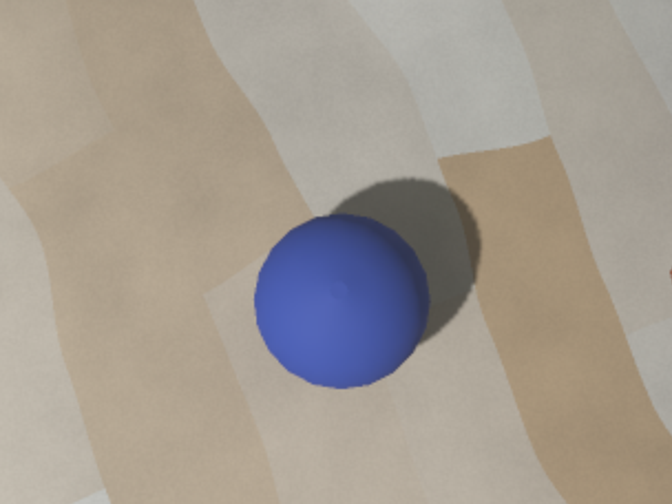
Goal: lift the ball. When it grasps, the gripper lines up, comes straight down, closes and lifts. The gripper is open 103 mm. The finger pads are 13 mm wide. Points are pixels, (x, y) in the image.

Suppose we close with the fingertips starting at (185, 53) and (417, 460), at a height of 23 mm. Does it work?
Yes.
